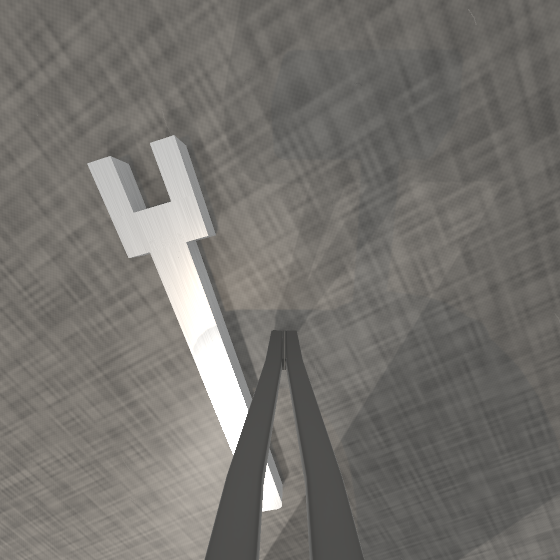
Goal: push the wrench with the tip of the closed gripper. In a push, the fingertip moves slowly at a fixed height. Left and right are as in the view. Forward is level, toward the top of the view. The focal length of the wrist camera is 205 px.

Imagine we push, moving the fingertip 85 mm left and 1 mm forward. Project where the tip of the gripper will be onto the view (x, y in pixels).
(144, 333)

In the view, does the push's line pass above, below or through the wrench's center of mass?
Above it

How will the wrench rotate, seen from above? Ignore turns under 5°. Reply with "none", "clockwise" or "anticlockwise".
anticlockwise
